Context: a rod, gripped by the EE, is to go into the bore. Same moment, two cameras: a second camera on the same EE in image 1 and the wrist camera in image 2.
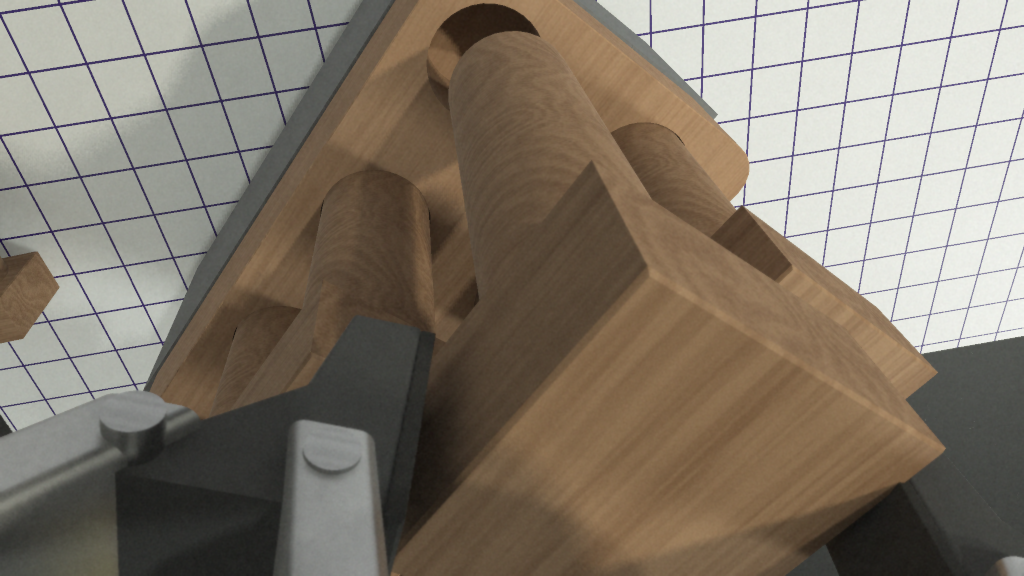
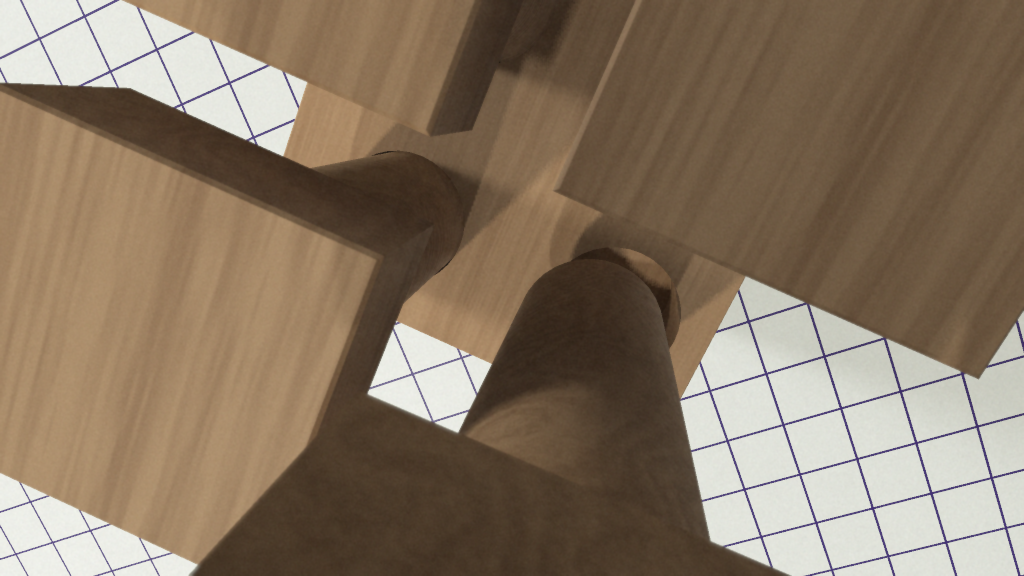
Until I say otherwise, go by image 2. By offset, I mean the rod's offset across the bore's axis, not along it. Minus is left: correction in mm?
4.7 mm
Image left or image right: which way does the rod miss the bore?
Image left
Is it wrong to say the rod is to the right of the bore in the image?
Yes
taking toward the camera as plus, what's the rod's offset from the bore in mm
+0.9 mm
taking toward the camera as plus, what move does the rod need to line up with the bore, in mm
-0.9 mm
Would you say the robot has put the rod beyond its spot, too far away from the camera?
No
